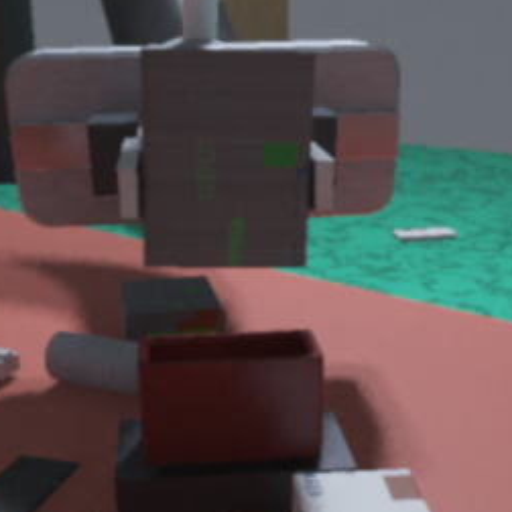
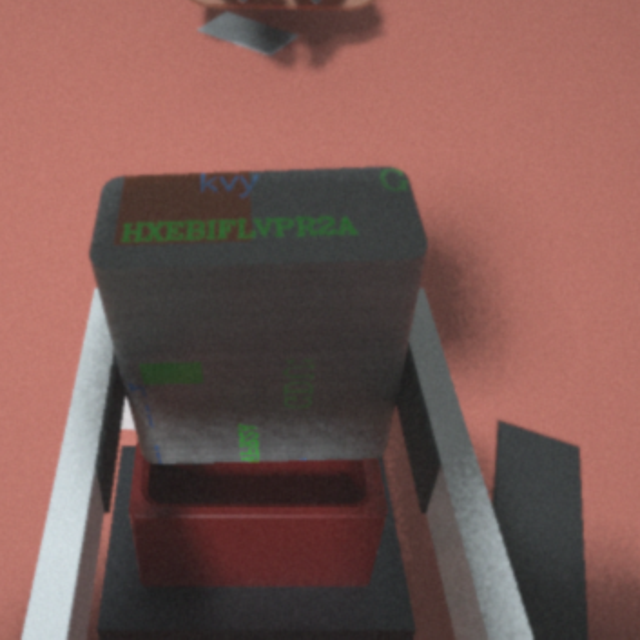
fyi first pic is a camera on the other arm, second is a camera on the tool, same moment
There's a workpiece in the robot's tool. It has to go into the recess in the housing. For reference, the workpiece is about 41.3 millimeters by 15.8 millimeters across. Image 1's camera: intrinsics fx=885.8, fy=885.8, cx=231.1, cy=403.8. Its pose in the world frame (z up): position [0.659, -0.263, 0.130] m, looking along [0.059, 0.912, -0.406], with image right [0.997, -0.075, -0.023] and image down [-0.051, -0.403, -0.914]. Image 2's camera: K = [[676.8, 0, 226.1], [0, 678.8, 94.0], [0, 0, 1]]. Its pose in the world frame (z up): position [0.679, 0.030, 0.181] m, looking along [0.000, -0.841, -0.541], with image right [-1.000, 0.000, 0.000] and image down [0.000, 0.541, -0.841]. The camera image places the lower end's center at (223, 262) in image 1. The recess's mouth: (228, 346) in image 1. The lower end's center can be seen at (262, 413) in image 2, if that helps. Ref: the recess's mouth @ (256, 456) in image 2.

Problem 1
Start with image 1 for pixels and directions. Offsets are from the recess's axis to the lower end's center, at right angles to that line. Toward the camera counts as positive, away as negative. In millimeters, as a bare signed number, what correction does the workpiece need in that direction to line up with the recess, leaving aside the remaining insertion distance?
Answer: 4.5
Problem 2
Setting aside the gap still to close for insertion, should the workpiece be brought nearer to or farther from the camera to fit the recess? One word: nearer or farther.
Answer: nearer
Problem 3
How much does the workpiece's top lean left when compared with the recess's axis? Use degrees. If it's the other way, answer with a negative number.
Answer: -2
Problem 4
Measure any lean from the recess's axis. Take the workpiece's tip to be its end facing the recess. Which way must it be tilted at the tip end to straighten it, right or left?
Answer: right
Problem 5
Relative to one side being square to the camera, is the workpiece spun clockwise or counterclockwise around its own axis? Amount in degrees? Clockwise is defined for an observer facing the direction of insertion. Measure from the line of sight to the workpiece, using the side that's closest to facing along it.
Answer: 4° counterclockwise
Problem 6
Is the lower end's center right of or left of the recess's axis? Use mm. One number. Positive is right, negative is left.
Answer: -0.6
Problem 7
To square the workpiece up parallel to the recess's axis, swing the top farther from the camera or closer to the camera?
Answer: closer
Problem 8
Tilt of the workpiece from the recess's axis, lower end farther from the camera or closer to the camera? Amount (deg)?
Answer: 5° closer
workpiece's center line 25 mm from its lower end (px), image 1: (225, 162)
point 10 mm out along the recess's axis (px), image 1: (227, 309)
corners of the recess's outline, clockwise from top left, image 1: (148, 339), (302, 332), (312, 353), (148, 361)
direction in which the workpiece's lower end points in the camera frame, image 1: [-0.02, 0.95, 0.32]
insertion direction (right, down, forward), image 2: [0.00, 0.84, 0.54]
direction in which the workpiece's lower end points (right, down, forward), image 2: [0.05, 0.79, 0.61]
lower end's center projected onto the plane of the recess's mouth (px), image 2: (258, 479)
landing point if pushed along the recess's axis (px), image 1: (226, 340)
